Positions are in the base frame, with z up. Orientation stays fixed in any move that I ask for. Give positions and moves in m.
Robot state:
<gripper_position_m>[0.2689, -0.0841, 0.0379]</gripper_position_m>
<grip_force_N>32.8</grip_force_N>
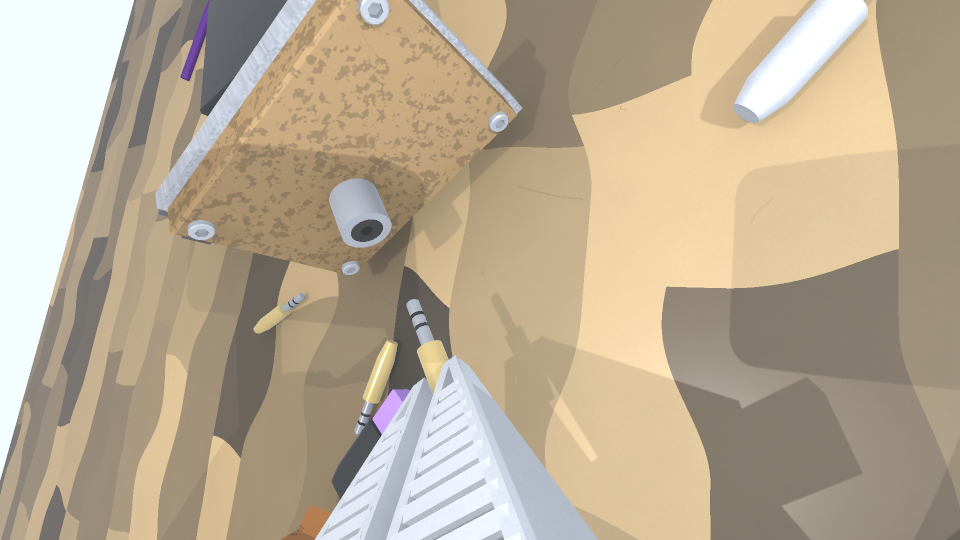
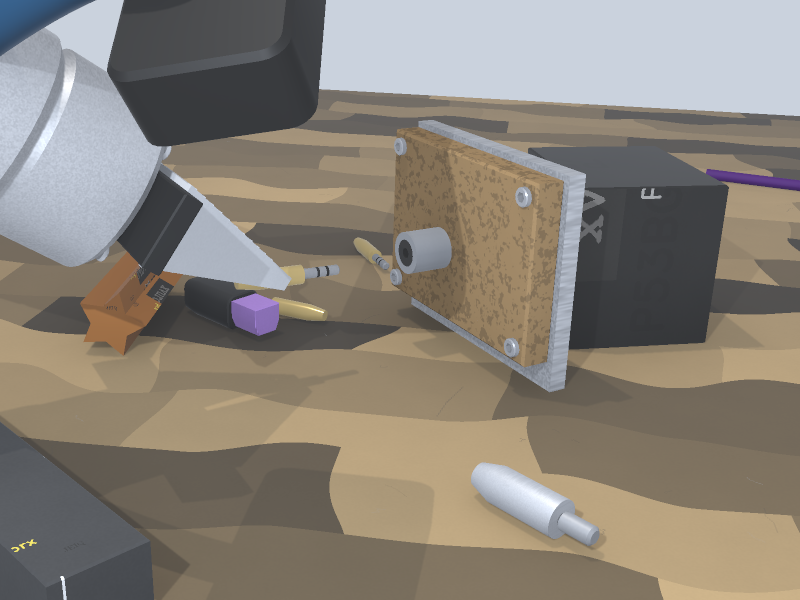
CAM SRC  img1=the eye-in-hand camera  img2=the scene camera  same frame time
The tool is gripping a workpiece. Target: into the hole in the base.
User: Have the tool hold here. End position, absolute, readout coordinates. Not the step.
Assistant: [0.2689, -0.0841, 0.0379]
